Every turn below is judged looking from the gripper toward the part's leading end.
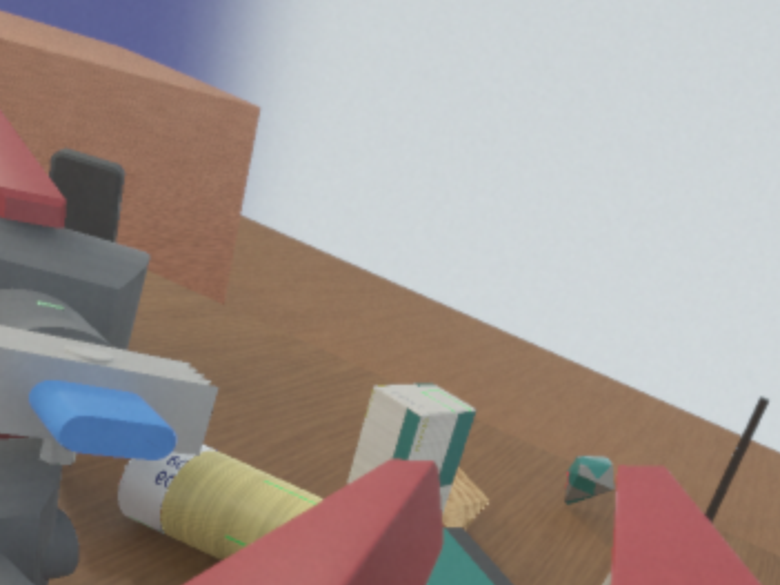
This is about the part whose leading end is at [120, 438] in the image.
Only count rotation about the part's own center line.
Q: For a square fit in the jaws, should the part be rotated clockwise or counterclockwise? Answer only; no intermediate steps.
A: clockwise
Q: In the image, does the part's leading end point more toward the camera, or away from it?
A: toward
